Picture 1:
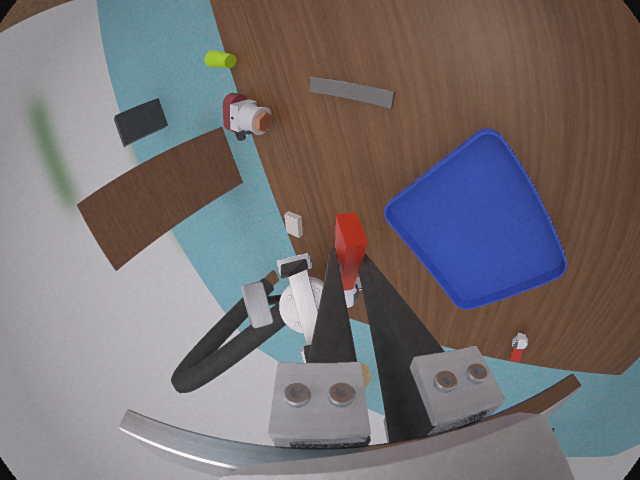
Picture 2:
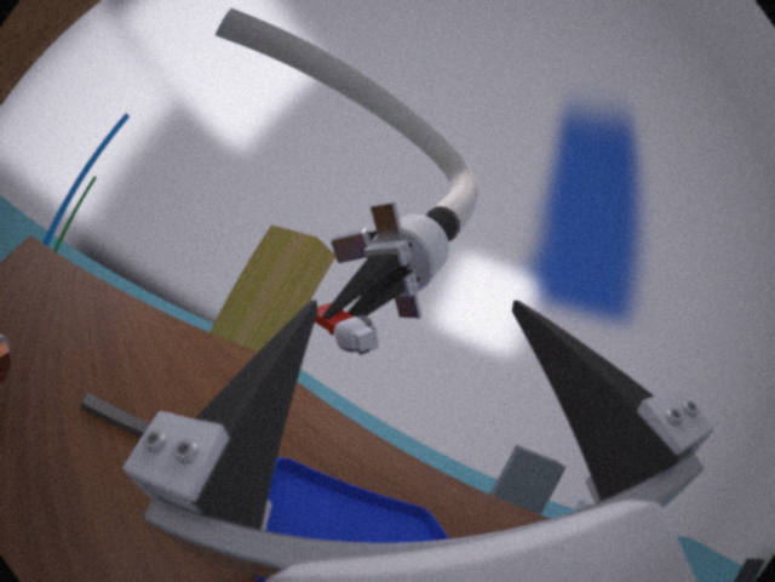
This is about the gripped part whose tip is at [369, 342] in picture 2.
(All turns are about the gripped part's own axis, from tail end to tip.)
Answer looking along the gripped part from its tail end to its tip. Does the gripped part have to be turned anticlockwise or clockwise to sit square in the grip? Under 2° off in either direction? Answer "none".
Clockwise
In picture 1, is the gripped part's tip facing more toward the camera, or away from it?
Away
